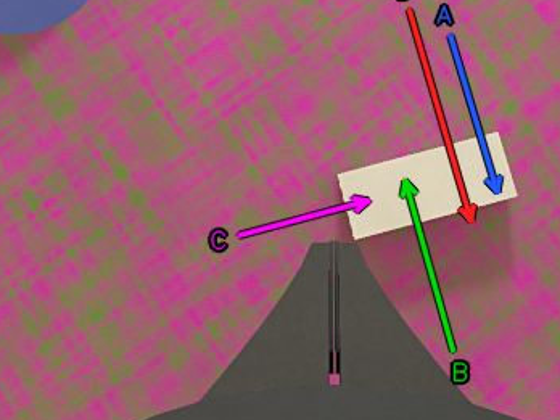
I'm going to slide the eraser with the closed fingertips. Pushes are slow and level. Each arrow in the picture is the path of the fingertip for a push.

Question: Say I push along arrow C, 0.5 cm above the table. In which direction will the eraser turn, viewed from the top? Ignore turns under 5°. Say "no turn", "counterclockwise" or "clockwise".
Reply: no turn
